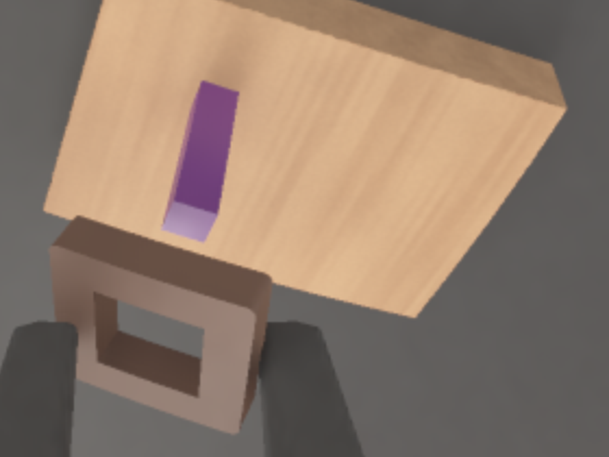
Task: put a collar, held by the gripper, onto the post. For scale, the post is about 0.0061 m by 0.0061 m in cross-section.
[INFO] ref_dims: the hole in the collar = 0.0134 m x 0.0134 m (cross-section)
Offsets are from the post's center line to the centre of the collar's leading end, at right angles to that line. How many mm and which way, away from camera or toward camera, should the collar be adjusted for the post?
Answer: 1.3 mm toward the camera.
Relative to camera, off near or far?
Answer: Far
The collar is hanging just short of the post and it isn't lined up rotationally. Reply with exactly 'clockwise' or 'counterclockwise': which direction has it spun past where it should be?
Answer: counterclockwise
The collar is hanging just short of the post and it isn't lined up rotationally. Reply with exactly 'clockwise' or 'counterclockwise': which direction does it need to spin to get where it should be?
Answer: clockwise
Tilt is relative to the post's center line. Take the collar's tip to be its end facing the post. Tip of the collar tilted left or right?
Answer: Right
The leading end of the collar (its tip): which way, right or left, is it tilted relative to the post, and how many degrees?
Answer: Right, 14°
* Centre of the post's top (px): [189, 222]
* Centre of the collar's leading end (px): [167, 313]
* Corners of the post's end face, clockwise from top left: [173, 200], [218, 214], [204, 243], [161, 229]
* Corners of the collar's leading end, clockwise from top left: [74, 211], [274, 273], [254, 401], [81, 341]
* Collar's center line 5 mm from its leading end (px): [150, 341]
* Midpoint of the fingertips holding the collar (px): [167, 334]
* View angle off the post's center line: 47 deg
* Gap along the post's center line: 14.5 mm
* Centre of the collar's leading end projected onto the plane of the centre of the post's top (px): [186, 228]
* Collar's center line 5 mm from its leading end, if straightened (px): [160, 345]
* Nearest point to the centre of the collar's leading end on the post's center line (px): [170, 307]
